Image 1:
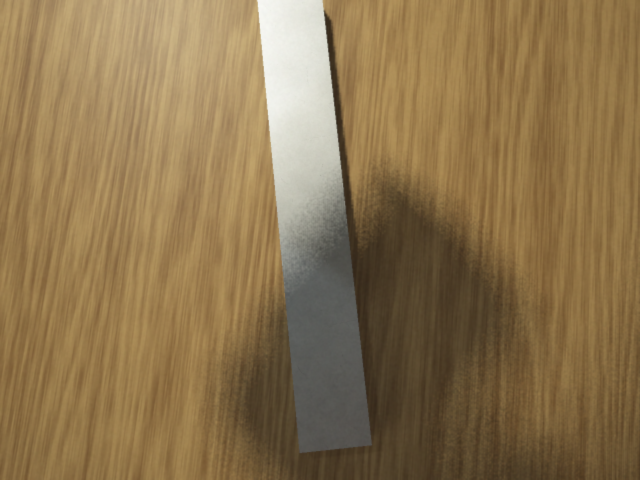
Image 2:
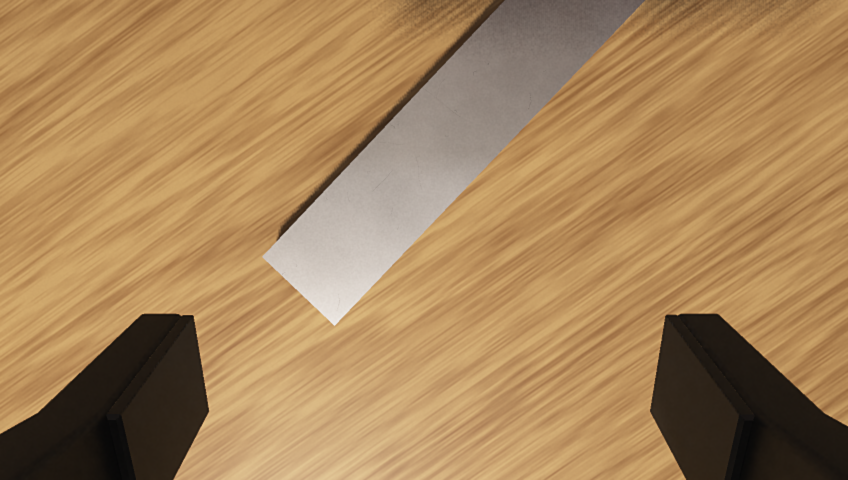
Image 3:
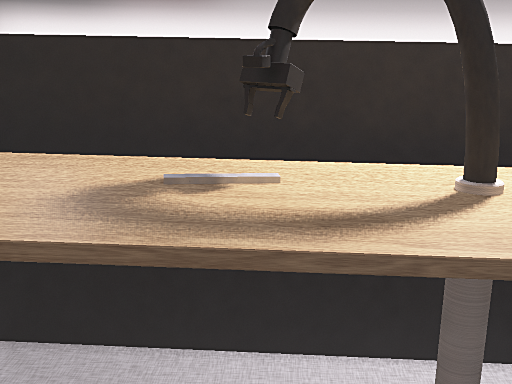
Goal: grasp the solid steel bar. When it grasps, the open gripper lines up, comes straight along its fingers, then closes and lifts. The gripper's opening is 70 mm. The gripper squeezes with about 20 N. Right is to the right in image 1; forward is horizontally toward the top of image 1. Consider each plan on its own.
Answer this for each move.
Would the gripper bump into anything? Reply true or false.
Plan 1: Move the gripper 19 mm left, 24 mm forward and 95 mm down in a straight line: false
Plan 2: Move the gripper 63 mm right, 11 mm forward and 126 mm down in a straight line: true
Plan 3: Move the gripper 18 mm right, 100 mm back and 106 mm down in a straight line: false
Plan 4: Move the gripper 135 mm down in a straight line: true
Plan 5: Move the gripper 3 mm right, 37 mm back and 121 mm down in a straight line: true
